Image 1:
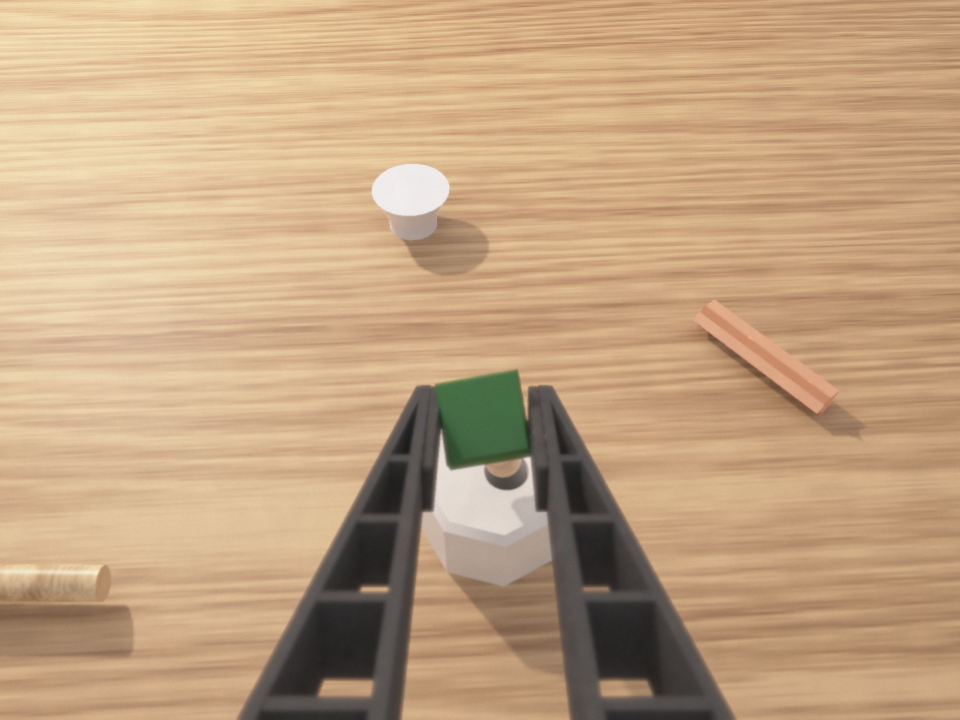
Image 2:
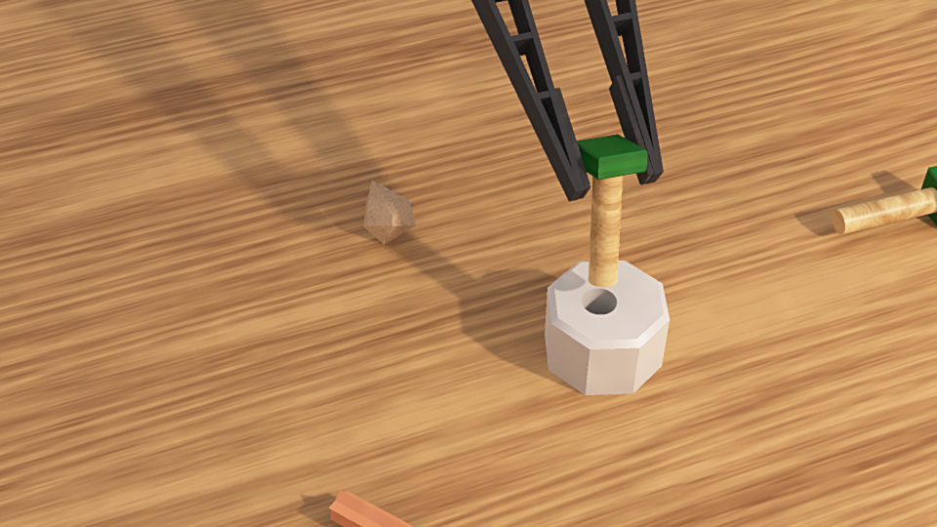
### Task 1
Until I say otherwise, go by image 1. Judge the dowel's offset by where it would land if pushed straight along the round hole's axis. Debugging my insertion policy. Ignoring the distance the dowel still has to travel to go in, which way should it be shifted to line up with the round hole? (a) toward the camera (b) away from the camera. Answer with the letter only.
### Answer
b
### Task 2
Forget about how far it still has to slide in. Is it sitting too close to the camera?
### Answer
Yes
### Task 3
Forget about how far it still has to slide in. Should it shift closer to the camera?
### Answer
No
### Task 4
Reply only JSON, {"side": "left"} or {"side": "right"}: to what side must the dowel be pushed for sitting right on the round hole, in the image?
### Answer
{"side": "right"}
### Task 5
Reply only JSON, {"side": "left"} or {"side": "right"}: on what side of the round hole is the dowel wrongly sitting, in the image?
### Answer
{"side": "left"}
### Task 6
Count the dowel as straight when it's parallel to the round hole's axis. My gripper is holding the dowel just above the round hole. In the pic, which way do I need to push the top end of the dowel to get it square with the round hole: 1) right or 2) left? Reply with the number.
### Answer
1
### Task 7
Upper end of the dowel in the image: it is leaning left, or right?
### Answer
left
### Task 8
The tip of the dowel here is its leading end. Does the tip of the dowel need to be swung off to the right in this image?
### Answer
No.
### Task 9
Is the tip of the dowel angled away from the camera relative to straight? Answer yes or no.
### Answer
yes
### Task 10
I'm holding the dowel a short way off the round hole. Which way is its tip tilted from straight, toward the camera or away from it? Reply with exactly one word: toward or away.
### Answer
away
